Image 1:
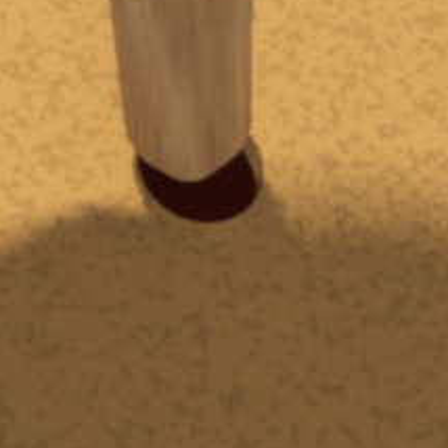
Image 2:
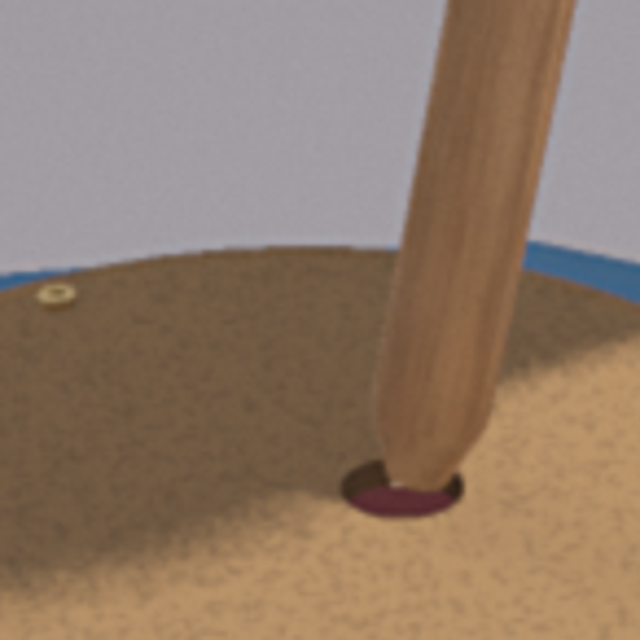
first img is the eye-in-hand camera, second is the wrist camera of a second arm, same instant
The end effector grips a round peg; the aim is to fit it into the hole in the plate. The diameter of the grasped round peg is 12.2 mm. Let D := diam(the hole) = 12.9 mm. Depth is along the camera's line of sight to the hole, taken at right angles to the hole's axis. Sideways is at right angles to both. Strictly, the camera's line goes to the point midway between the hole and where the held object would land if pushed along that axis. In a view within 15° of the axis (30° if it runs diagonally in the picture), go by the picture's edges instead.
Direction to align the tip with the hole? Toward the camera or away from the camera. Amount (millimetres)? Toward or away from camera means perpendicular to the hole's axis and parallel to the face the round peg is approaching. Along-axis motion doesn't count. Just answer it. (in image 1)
0 mm
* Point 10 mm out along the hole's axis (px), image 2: (401, 401)
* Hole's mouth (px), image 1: (201, 164)
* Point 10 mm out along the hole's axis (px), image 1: (224, 115)
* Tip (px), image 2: (416, 478)
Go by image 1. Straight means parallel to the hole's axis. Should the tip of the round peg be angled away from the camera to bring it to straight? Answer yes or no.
no
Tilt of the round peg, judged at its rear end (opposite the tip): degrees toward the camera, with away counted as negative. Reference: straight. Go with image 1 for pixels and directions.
5.0°
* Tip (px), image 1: (189, 154)
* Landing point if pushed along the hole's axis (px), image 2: (416, 485)
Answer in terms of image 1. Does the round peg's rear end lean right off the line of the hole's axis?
No
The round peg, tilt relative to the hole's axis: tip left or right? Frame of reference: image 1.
Right
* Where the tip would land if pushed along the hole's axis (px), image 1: (187, 158)
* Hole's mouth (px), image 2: (402, 487)
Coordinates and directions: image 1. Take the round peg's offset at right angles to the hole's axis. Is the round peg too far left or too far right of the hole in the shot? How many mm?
Left, 2 mm
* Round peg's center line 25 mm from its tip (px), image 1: (182, 16)
